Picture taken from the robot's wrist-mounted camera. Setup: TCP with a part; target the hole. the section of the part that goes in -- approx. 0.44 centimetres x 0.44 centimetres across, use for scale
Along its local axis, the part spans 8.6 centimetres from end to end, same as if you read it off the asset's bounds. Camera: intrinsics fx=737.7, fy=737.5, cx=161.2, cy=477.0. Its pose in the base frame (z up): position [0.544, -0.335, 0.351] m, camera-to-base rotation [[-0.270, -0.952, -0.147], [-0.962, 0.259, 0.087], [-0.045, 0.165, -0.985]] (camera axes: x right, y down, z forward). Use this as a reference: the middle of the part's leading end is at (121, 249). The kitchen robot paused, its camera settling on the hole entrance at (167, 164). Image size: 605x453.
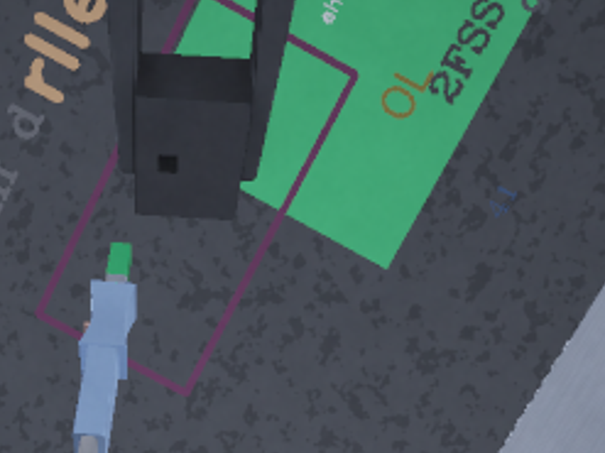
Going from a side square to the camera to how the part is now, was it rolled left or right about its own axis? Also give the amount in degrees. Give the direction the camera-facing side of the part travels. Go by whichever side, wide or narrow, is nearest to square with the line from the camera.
Can't tell exactly from this view: somewhere between 22 deg left and 13 deg right. A closer look or another angle would help.
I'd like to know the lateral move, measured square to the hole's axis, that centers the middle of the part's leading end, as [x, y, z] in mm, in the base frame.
[-0.9, -8.9, 2.2]
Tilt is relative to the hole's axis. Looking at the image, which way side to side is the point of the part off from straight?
Right
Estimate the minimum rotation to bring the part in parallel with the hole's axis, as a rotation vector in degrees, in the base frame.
[1, 0, 1]
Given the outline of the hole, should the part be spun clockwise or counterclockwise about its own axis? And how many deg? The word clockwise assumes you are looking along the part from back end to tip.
Can't tell exactly from this view: somewhere between 9 deg clockwise and 26 deg counterclockwise. I'd look again from closer, or from another side.
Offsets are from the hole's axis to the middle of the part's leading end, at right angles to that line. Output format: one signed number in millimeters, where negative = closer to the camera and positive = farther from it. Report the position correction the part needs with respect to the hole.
-3.9
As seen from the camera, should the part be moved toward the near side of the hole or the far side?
near
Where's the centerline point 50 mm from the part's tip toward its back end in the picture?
(91, 436)
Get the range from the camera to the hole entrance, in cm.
18.9 cm
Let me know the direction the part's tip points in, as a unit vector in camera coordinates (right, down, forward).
[0.08, -0.85, 0.51]
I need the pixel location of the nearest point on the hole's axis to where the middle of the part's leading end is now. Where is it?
(161, 240)
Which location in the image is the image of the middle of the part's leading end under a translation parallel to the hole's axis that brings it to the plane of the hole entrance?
(131, 173)
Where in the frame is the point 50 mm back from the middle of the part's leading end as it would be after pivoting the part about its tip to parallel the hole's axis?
(99, 436)
